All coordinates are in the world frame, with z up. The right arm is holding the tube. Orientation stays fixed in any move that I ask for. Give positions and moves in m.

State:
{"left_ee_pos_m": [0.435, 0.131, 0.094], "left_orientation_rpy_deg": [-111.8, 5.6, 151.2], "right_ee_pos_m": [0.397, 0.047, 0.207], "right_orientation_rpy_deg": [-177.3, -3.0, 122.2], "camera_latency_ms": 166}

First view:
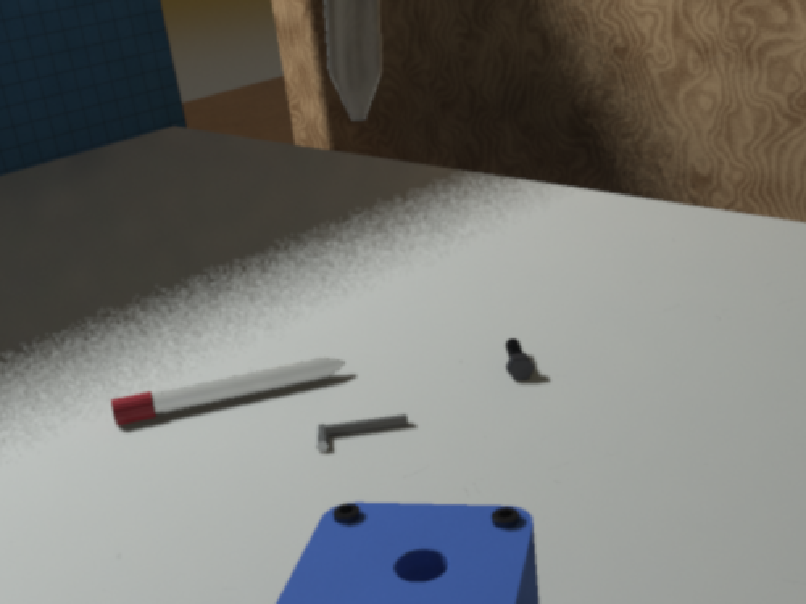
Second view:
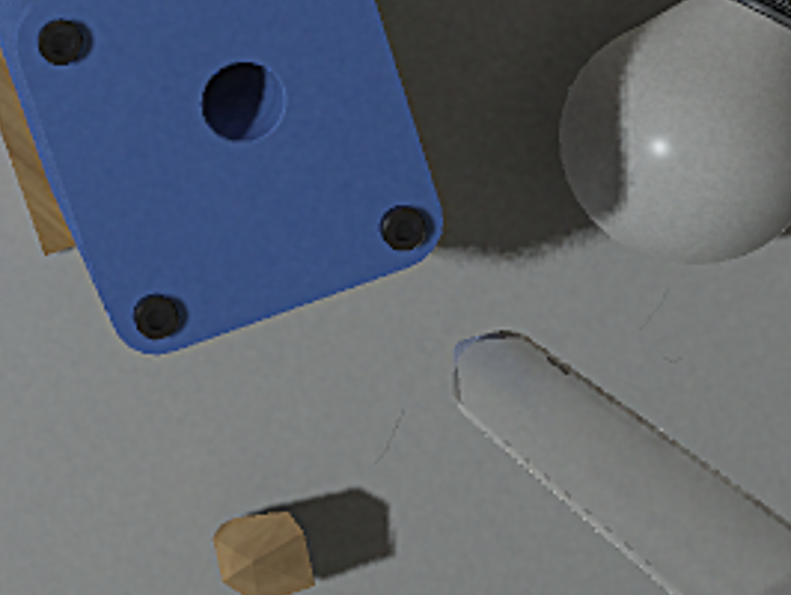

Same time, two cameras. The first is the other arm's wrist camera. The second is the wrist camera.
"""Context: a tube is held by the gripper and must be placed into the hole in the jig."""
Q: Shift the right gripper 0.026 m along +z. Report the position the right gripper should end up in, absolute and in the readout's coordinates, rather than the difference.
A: [0.397, 0.047, 0.233]
